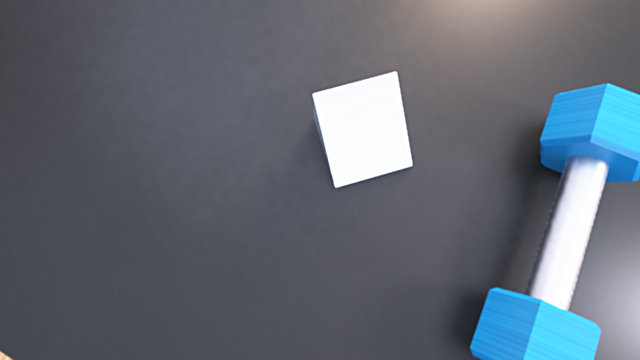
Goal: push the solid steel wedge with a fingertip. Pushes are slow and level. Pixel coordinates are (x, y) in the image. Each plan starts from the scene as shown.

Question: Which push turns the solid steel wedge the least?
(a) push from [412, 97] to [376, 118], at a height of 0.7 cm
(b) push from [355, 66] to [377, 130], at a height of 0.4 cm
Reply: (a)

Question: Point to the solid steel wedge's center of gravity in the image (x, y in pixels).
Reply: [360, 125]

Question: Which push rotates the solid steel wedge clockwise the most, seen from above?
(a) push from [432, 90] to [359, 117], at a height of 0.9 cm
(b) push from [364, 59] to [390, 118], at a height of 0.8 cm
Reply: (b)

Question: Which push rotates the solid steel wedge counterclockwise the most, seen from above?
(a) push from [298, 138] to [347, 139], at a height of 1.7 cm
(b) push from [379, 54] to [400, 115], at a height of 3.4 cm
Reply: (a)
